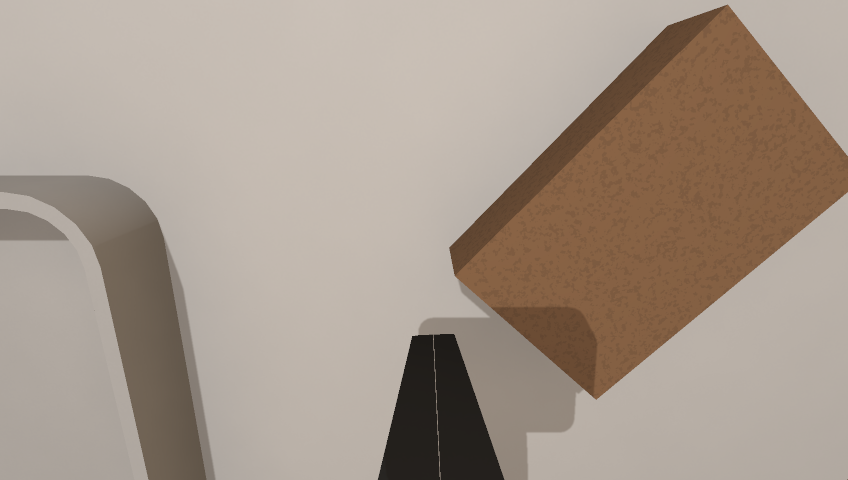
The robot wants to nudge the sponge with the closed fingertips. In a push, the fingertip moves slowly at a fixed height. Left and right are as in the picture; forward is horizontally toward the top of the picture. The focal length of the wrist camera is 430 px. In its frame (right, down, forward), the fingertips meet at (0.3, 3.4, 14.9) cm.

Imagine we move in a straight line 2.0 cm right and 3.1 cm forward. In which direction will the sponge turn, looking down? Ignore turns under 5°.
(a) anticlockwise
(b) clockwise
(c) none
b

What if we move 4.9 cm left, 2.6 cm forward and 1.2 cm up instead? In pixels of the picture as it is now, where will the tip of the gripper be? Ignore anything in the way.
(273, 283)
